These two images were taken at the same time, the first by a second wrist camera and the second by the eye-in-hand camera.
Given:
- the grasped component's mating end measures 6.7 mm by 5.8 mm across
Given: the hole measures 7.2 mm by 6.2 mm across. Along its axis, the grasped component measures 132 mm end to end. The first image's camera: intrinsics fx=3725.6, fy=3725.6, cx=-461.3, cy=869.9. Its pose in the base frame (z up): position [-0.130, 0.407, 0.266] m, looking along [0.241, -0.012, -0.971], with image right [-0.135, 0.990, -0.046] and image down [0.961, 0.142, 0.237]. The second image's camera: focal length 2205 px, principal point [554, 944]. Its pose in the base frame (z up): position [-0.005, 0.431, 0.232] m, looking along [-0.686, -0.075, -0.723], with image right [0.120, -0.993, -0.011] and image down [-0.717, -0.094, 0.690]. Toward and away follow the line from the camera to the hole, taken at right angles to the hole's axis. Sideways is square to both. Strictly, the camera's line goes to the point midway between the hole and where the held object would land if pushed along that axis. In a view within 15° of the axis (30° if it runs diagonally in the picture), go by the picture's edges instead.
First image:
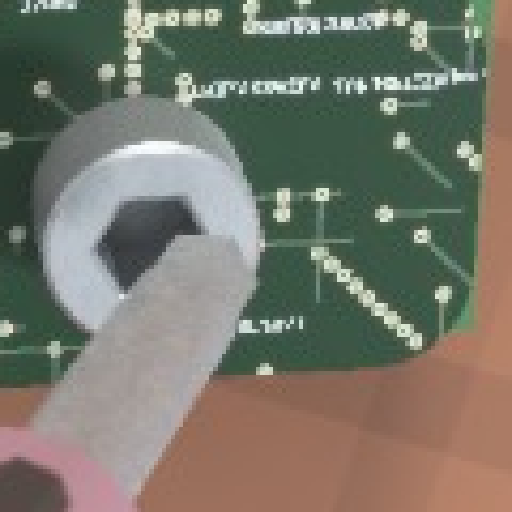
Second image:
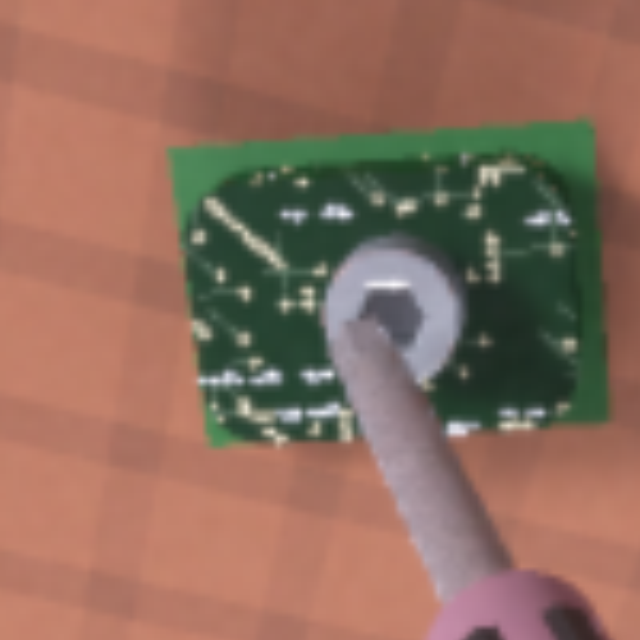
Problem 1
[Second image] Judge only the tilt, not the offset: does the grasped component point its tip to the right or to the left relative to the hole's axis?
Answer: Left

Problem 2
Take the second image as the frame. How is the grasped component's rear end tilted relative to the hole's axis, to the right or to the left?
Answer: Right

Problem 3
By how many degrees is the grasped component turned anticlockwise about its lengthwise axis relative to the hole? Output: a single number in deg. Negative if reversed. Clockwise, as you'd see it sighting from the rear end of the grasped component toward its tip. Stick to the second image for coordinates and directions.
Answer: 0

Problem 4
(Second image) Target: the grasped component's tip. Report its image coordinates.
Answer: [361, 345]

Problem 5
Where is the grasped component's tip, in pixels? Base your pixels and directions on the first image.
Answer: [205, 279]

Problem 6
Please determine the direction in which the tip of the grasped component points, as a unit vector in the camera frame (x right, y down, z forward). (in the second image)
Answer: [-0.24, -0.57, 0.79]

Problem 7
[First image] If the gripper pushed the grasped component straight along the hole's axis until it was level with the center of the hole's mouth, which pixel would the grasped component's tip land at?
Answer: [189, 232]

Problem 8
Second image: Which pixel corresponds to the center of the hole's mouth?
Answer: [391, 318]

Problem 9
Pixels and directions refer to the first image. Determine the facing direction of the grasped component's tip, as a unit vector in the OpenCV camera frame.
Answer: [0.30, -0.35, 0.89]

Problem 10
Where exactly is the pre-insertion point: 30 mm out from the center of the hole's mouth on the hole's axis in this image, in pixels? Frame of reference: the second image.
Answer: [358, 382]

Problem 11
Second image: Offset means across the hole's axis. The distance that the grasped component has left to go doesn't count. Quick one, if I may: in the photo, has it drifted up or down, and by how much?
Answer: Down, 1.1 mm

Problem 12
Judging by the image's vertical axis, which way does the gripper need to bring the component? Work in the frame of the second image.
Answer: Up

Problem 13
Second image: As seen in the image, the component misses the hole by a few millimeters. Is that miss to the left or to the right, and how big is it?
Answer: To the left, 2.2 mm

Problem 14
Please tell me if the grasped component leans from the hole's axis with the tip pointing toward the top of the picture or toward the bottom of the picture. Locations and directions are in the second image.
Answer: Up

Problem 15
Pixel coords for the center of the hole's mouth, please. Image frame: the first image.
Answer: [152, 249]

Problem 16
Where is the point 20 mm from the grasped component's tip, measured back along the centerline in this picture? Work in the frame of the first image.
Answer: [155, 352]

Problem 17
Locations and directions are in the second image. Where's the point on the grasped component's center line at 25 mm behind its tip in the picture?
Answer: [409, 443]

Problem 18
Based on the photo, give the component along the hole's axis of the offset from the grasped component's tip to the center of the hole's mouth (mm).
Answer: 7.9

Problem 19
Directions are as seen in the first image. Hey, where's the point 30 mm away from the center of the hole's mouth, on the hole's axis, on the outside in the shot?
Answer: [213, 445]

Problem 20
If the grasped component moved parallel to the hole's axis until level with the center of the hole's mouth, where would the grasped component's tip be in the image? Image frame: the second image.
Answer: [369, 329]

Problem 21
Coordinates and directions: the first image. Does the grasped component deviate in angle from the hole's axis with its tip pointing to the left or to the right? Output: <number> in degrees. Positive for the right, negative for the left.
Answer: 11

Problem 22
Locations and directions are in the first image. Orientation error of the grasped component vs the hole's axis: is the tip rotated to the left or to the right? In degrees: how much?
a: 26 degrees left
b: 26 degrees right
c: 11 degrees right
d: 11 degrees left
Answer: c
